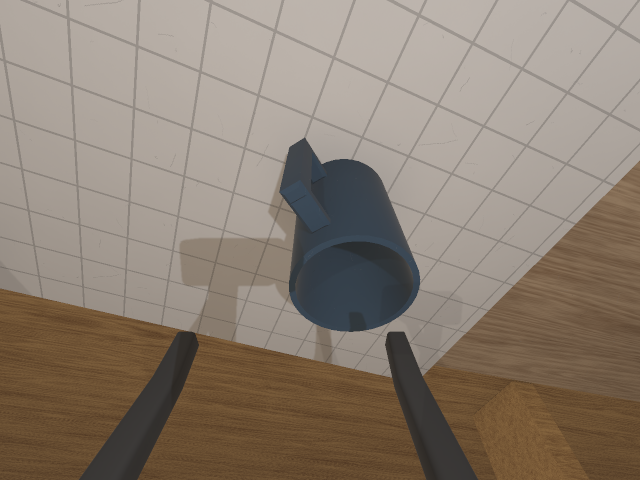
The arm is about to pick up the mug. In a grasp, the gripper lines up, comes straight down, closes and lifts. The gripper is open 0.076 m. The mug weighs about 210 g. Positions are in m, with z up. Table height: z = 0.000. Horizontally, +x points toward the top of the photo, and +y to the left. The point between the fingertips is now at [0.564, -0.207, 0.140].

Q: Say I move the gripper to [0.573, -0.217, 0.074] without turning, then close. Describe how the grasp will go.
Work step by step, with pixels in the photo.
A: Open fingertips: [250, 230] and [385, 231]
Their height above the table: 0.074 m
Way in: a finger hits the mug at [398, 251].
Answer: A finger hits the mug on the way in.

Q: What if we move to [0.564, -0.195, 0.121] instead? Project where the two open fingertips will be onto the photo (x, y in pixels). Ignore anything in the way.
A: [185, 304] and [353, 304]

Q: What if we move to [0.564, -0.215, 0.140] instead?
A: [218, 339] and [406, 339]

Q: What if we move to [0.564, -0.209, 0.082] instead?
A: [235, 252] and [372, 252]

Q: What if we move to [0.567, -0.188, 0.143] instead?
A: [146, 342] and [342, 341]

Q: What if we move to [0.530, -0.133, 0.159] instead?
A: [22, 431] and [207, 430]

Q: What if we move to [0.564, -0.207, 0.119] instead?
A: [211, 301] and [377, 301]

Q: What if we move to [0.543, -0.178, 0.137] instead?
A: [146, 364] and [316, 364]
